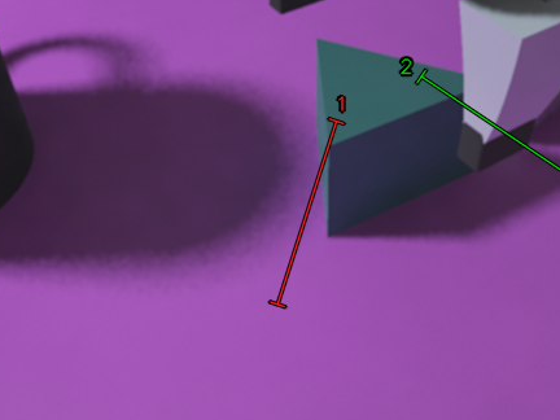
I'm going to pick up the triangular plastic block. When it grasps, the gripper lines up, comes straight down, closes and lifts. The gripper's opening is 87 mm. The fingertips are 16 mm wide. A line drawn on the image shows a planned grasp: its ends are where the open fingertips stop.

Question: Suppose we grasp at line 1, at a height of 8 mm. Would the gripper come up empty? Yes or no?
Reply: Yes
